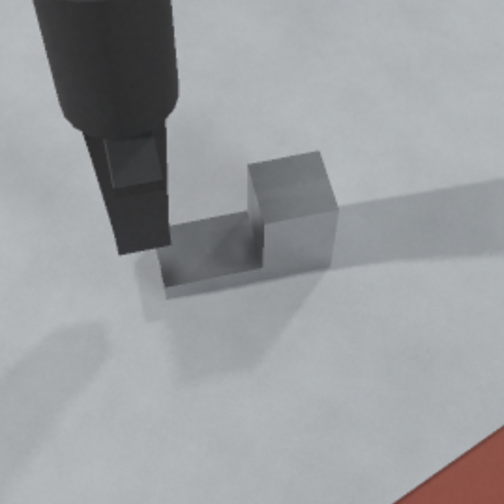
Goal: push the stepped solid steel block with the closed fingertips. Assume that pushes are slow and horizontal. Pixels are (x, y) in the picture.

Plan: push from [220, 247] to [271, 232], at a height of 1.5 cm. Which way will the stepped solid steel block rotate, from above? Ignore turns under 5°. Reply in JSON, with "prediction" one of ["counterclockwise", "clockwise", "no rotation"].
{"prediction": "no rotation"}
